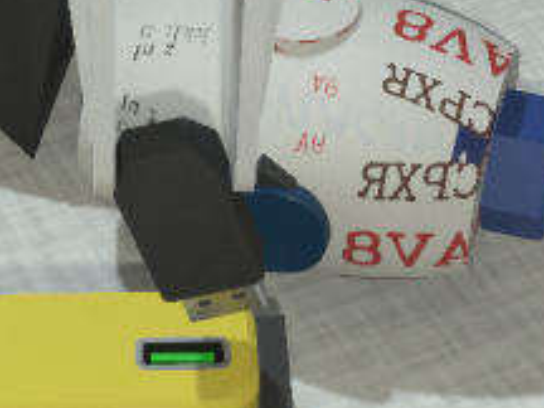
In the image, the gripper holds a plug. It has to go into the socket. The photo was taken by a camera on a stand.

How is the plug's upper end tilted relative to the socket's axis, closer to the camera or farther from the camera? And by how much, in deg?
9° closer

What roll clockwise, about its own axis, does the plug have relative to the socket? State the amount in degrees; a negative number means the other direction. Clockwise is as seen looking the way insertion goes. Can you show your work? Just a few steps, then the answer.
Across its lower end, its midline runs from (189,312) to (266,295)
Matched to the socket, that would run from (189,312) to (266,295)
So it's rolled about 0°
So: 0

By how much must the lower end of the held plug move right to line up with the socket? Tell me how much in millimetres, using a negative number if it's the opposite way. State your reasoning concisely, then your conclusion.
Lower end at (227,304), socket at (182,353)
Gap along the axis ≈ 7.0 mm
Pushed straight in, it lands at (226,335)
Its miss has a component of 43.0 px right
Scale that way ≈ 6.29 px/mm
Offset = 43.0 / 6.29 = 6.8 mm
So: -6.8

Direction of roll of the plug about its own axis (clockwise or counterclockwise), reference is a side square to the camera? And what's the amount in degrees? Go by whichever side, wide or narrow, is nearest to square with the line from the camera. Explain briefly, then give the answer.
Across its lower end, its midline runs from (189,312) to (266,295)
Square to the camera, that would run from (191,320) to (264,287)
So it's rolled about 15° clockwise
So: 15° clockwise

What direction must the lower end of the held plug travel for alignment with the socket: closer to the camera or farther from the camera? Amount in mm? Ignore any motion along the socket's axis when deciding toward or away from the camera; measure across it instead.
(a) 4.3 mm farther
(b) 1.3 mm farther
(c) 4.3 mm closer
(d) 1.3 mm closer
c

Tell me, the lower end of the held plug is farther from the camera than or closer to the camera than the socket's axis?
farther
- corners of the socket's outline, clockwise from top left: (141,342), (222,341), (224,363), (142,365)
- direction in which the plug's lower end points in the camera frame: [0.25, 0.64, 0.73]
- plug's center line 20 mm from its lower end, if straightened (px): (231,210)
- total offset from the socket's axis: 8.1 mm
